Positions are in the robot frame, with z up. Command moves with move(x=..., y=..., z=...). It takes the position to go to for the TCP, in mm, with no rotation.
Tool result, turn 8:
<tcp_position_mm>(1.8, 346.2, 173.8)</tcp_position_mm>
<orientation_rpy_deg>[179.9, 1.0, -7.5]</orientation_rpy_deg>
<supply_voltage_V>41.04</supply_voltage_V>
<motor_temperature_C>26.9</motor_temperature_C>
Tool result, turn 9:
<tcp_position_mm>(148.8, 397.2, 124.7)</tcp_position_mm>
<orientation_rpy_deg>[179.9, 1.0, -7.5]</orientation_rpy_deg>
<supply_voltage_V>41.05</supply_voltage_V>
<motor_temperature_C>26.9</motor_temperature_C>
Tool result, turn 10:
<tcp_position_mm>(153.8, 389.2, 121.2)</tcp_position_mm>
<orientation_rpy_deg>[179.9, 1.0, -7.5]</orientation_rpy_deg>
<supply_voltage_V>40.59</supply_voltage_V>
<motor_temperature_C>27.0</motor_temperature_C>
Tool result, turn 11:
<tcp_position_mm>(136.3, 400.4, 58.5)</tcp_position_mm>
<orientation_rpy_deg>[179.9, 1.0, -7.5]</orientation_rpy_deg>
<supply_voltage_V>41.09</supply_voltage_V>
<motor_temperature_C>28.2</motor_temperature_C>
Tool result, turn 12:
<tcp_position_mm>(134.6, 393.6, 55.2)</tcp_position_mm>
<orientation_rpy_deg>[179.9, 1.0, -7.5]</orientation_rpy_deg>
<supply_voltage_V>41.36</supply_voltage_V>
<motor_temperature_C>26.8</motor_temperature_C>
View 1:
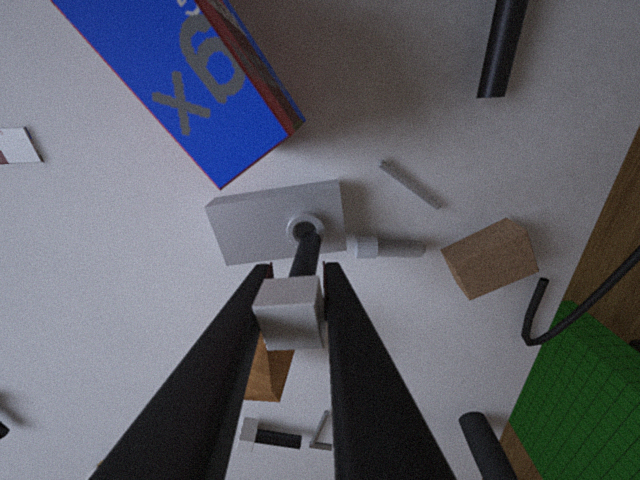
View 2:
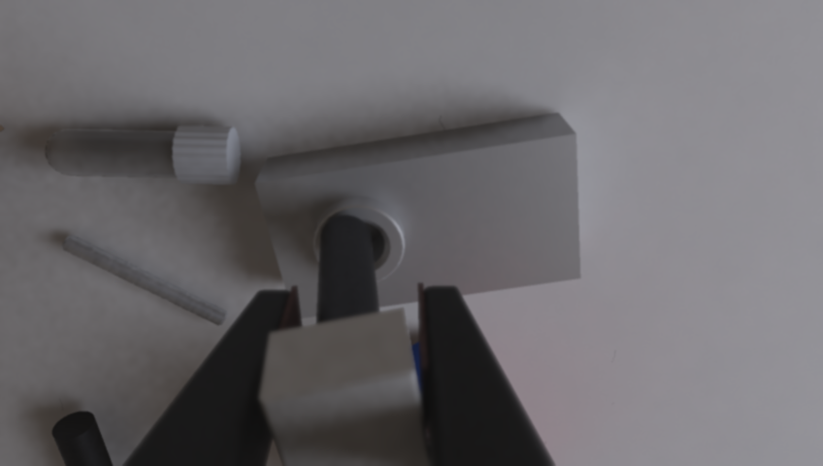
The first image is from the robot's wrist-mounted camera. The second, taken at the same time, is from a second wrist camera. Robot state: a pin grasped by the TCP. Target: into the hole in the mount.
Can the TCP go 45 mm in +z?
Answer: move(x=134.6, y=393.6, z=100.2)
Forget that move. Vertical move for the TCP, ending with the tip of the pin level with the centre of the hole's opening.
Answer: move(x=134.6, y=393.6, z=53.1)
